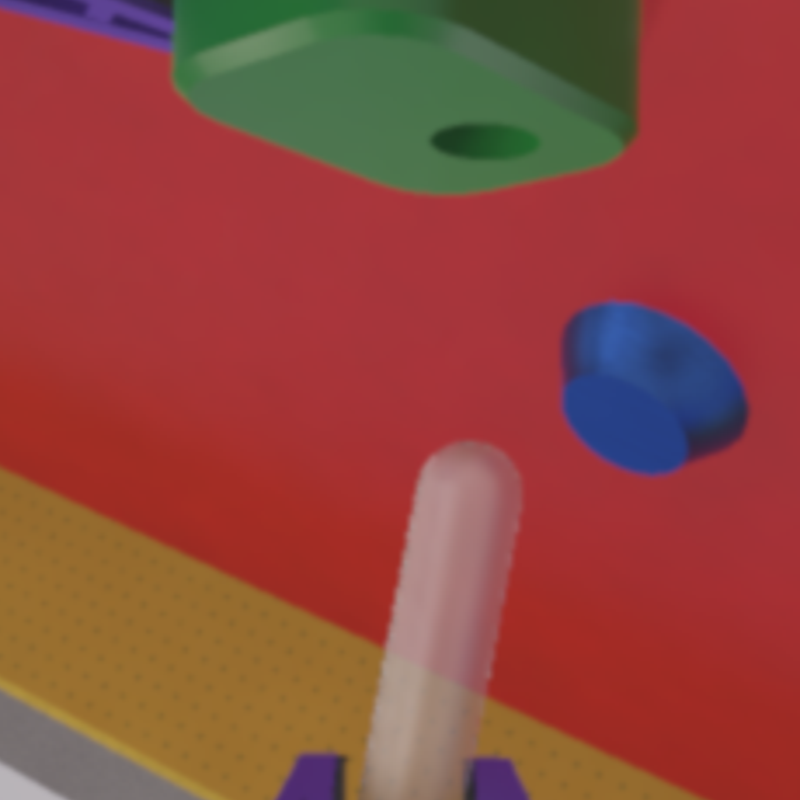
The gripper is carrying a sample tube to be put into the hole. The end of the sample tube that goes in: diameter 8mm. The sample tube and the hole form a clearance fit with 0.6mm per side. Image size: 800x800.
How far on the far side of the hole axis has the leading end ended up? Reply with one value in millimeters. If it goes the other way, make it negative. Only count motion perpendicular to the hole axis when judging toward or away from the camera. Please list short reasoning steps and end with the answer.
Leading end at (479, 443), hole at (485, 142)
Gap along the axis ≈ 26.4 mm
Pushed straight in, it lands at (487, 111)
Its miss has a component of 30.9 px to the near side
Scale that way ≈ 4.25 px/mm
Offset = 30.9 / 4.25 = 7.3 mm
Answer: -7.3
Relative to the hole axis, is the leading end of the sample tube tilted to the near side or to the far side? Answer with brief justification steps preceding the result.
If it were straight, the sample tube would be seen about 82° from end-on
It's seen about 86° from end-on
Its rear end leans 86 - 82 = 4° to the far side, so its leading end points to the near side
Answer: near side
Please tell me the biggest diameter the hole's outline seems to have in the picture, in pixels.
111 px
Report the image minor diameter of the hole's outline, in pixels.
37 px
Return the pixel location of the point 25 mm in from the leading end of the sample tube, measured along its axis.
(419, 762)
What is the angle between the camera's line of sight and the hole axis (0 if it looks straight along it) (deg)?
71°
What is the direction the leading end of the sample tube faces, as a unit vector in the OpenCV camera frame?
[0.19, -0.98, 0.02]
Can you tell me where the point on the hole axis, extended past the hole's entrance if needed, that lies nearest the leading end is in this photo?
(477, 455)
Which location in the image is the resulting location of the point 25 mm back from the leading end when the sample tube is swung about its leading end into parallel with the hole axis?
(471, 770)
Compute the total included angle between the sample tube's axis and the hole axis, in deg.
10°
